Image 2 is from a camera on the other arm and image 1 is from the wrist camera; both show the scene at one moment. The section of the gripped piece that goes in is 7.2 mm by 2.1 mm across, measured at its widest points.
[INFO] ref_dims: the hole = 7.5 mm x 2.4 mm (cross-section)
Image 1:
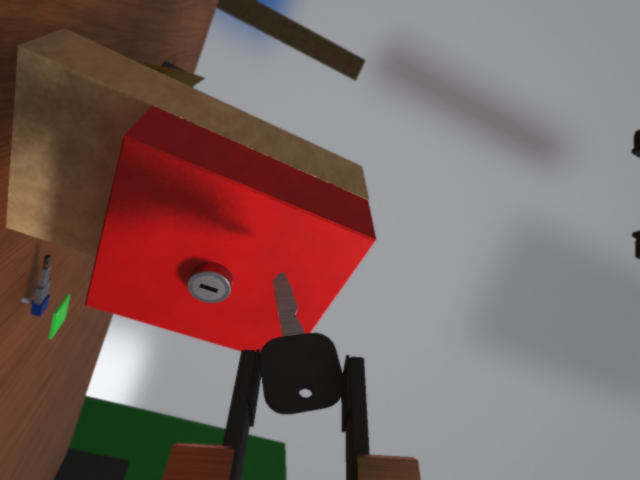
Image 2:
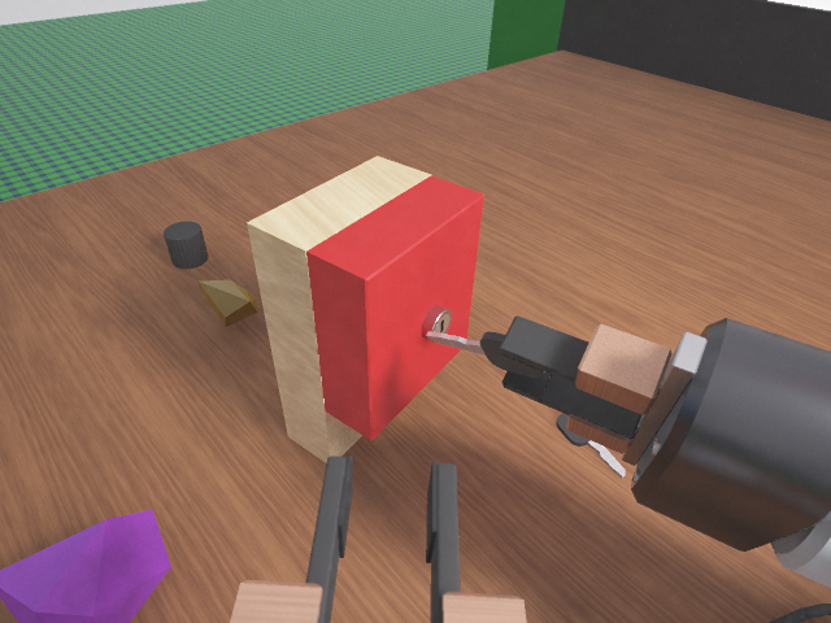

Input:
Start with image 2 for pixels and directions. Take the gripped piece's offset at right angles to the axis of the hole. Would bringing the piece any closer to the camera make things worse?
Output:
Yes
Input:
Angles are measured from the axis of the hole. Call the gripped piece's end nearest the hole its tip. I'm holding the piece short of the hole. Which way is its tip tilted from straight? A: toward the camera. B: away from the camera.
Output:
B
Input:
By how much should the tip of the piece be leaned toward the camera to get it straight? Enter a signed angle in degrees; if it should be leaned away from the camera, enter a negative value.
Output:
9°
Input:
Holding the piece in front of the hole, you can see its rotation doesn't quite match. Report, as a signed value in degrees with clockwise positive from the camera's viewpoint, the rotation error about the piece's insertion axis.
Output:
-23 degrees
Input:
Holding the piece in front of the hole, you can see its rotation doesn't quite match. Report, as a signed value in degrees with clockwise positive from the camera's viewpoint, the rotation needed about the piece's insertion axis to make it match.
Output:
+23 degrees
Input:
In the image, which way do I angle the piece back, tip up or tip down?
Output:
Tip up
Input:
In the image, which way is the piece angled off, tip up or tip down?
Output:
Tip down
